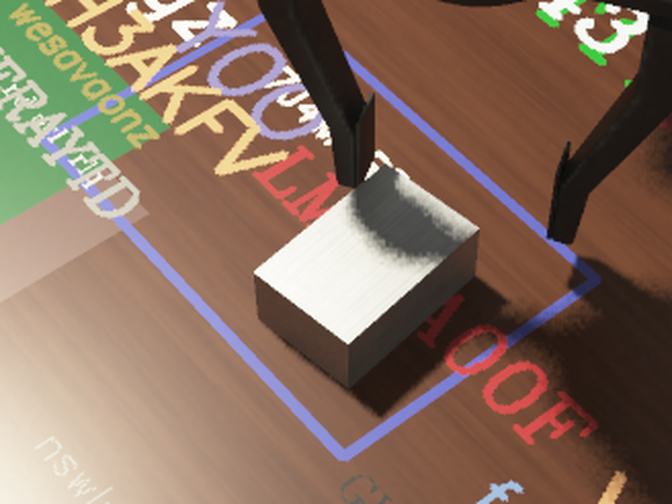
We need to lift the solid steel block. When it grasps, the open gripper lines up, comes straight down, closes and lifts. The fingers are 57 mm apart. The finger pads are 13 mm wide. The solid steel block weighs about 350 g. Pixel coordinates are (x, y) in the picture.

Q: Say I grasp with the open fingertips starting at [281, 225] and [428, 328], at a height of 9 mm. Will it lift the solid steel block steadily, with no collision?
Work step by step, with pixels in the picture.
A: Way in: clear.
The fingers overlap it by 13 mm from their tips.
Width at the pads: 36 mm
Once gripped, the pads press on it head-on.
Weight: about 350 g
Center of mass: [367, 273], 2 mm horizontally from the middle of where it's gripped
The pads can hold that.
Answer: Yes.
